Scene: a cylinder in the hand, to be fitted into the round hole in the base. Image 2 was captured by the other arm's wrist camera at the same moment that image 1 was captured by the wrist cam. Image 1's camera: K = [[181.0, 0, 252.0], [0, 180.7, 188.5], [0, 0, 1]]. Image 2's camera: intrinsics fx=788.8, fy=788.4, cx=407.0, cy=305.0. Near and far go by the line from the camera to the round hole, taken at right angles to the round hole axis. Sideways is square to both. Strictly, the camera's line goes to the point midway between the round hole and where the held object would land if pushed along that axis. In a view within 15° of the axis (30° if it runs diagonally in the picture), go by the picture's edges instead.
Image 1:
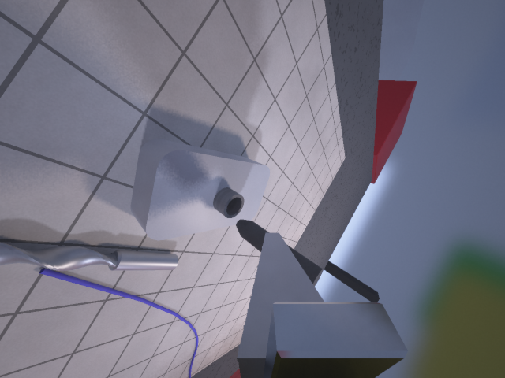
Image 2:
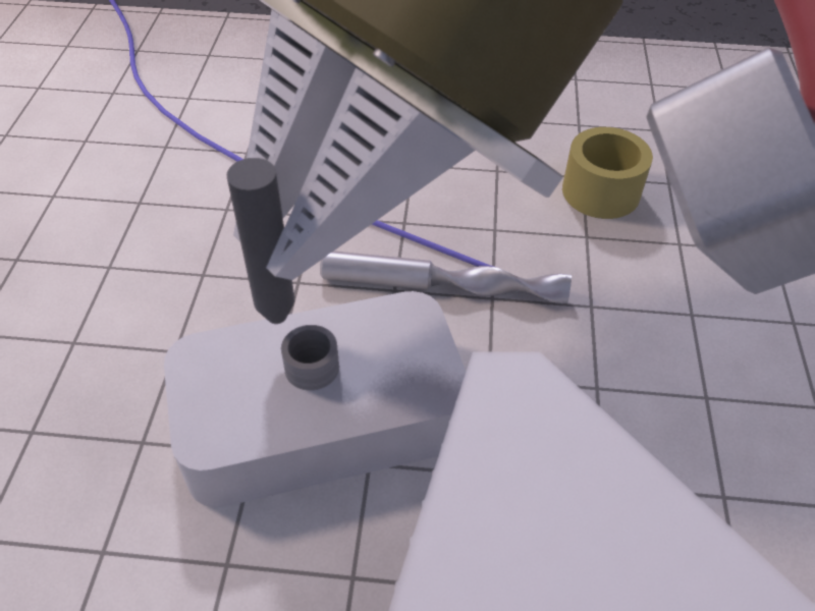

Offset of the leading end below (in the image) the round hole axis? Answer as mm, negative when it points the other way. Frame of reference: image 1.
6.5
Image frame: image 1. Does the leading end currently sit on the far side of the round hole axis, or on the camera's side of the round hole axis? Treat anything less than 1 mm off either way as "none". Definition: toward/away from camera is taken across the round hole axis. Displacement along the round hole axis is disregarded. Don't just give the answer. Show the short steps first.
Image 1: leading end at (239, 223), round hole at (234, 206)
Image 2: leading end at (277, 316), round hole at (309, 346)
Let g be the gap along the axis, d the offset away from image 1's camera, and s the offset downward in image 1
s ≈ 6.5 mm
In image 1 it looks 8.5 mm out along the axis: 0.79 g + 0.61 d - 0.02 s = 8.5
In image 2 it looks -7.8 mm across the axis (right is positive): -0.91 d + 0.41 s = -7.8
Solving: g = 2.0 mm, d = 11.5 mm
=> far side
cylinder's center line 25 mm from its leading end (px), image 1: (270, 245)
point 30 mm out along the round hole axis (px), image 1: (274, 233)
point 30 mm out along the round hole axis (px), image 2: (299, 274)
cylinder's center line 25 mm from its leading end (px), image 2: (266, 255)
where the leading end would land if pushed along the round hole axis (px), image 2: (278, 321)
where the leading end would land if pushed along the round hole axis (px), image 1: (237, 221)
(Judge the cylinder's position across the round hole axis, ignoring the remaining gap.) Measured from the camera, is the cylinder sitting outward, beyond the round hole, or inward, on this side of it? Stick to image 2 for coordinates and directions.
Outward
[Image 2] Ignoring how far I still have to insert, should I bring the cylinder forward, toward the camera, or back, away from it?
I should bring it forward.
